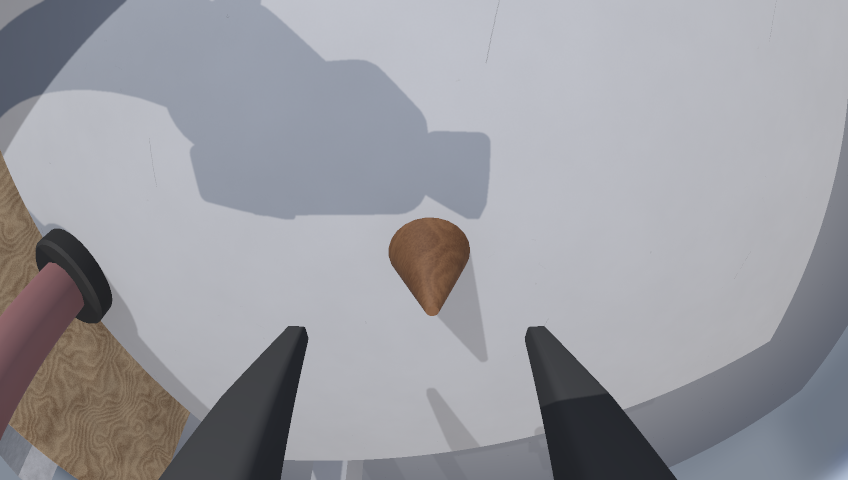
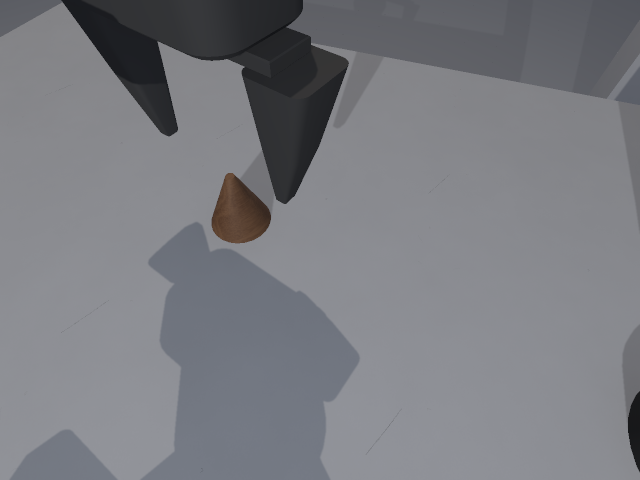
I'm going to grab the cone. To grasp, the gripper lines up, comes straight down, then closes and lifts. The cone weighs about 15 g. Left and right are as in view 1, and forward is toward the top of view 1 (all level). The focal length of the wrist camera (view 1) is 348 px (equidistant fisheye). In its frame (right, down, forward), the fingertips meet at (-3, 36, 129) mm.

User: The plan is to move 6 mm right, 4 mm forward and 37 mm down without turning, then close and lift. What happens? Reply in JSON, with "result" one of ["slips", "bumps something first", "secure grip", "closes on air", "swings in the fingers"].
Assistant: {"result": "slips"}

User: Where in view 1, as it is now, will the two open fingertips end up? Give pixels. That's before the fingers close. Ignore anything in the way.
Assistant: (337, 267) and (522, 267)

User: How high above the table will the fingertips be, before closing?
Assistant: 28 mm

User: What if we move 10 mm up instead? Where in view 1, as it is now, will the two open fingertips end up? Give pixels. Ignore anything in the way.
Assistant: (301, 351) and (531, 351)

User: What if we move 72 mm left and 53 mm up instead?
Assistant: (113, 413) and (317, 464)
